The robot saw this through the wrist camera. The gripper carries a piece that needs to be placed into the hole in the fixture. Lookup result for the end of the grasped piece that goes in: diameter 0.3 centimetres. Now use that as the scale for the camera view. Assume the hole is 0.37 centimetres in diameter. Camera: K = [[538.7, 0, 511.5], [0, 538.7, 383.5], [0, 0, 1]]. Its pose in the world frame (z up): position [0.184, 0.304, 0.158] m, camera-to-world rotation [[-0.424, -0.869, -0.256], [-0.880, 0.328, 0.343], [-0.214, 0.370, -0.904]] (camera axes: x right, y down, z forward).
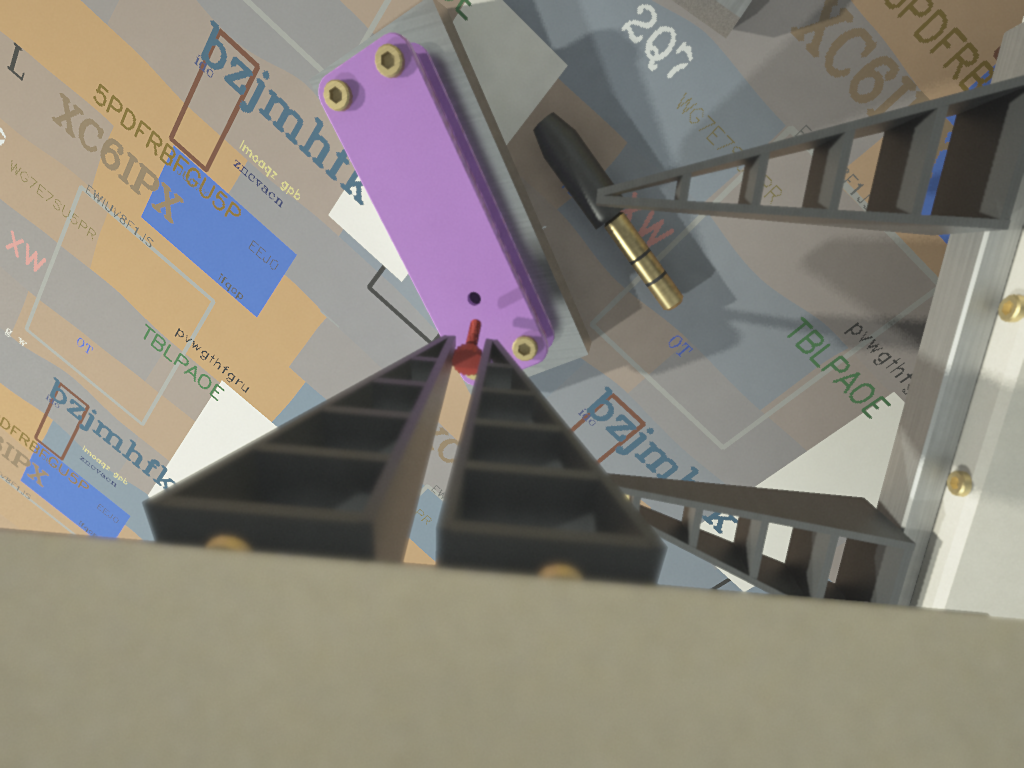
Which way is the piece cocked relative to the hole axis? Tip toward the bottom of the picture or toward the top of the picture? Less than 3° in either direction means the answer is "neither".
up
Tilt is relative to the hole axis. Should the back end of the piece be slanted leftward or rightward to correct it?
It should be slanted leftward.
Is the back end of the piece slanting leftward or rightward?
It slants rightward.
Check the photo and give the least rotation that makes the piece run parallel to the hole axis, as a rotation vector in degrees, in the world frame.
[-3, 15, 0]
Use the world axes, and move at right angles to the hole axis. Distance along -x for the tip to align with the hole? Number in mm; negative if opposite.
-5.5
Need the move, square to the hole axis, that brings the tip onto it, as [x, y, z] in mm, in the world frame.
[5.5, -0.7, 0.0]
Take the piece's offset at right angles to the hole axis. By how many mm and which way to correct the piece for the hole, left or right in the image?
1.7 mm left
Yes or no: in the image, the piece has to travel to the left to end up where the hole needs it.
Yes
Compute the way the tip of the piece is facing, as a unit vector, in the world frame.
[0.26, 0.06, -0.97]
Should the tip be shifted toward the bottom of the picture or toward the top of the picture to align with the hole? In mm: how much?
up, 5.3 mm
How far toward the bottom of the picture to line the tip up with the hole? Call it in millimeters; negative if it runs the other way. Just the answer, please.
-5.3
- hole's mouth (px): [474, 298]
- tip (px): [476, 323]
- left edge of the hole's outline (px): [467, 298]
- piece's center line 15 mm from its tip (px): [469, 354]
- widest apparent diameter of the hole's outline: 14 px
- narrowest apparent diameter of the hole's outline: 13 px
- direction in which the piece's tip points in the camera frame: [0.05, -0.56, 0.83]
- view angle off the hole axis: 21°
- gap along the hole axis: 4.8 mm
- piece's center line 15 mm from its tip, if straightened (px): [458, 341]
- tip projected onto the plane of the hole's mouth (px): [481, 318]
